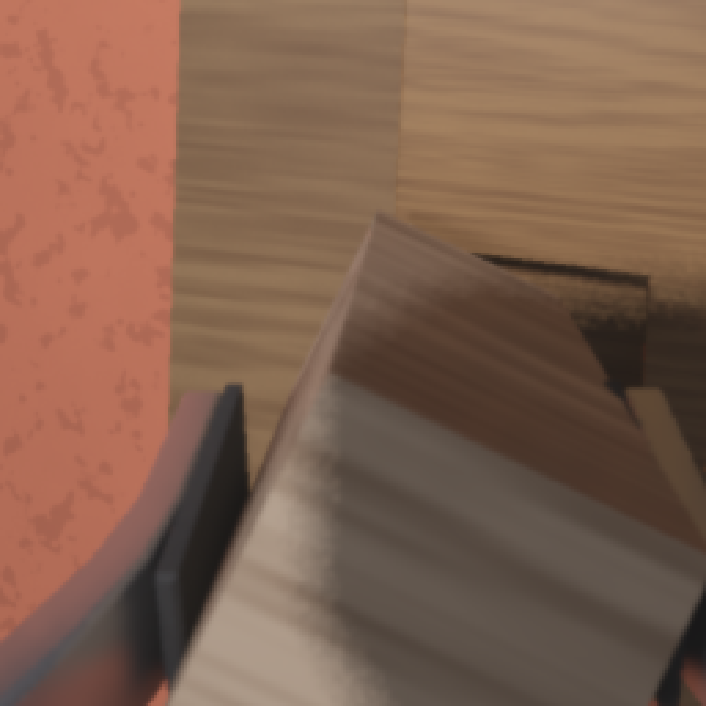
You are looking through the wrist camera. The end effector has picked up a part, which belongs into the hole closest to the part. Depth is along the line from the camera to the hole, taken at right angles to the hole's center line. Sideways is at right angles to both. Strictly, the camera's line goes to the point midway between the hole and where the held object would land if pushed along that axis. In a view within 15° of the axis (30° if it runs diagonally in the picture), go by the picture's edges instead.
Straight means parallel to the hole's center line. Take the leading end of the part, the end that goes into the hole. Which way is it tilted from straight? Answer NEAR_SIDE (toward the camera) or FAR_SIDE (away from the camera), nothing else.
FAR_SIDE

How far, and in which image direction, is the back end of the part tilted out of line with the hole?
13° to the right

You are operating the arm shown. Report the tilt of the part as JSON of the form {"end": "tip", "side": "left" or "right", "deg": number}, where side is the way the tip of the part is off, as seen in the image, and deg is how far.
{"end": "tip", "side": "left", "deg": 13}

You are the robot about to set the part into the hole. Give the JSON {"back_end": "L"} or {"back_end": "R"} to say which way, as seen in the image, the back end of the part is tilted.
{"back_end": "R"}

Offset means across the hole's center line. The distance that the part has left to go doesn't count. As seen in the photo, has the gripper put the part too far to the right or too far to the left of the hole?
It has put it too far to the left.

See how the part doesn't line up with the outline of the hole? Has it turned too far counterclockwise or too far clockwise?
clockwise

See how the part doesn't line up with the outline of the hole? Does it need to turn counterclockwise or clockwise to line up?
counterclockwise

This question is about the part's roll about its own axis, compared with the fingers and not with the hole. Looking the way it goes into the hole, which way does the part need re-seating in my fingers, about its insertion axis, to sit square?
Counterclockwise
